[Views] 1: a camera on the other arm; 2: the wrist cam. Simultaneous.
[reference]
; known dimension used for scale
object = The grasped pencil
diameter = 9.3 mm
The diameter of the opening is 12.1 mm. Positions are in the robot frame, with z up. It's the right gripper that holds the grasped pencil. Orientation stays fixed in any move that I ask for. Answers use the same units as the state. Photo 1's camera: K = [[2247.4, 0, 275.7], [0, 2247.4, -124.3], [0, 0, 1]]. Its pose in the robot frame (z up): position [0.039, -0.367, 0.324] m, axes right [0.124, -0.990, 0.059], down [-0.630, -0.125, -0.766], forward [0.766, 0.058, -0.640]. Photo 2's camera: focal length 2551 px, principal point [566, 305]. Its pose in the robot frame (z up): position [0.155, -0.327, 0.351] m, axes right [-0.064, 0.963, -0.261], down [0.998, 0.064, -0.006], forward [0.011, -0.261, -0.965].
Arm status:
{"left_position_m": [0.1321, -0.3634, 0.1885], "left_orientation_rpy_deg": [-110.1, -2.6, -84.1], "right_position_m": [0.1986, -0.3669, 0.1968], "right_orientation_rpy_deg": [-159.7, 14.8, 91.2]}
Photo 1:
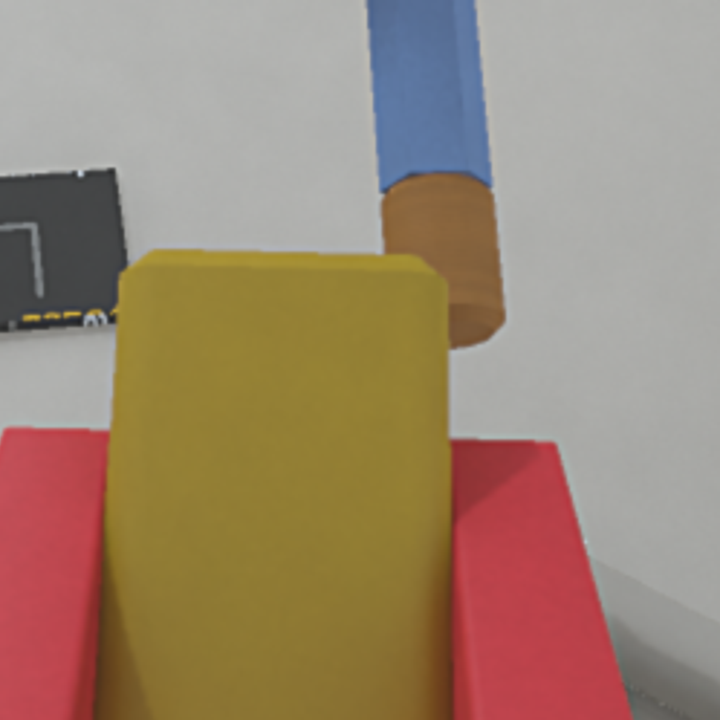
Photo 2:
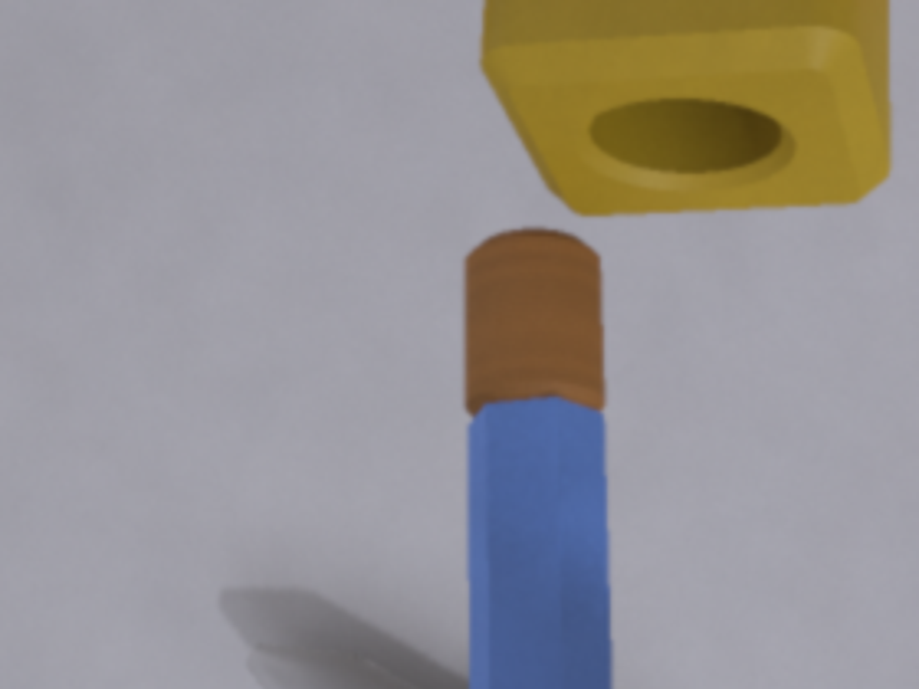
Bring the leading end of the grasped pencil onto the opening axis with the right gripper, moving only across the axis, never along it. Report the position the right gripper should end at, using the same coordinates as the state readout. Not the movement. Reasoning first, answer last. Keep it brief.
Now at [0.1986, -0.3669, 0.1968]
Move by [-0.0056, 0.0126, 0.0108]
x: 0.1986 - 0.0056 = 0.1930
y: -0.3669 + 0.0126 = -0.3543
z: 0.1968 + 0.0108 = 0.2076
Answer: [0.1930, -0.3543, 0.2076]
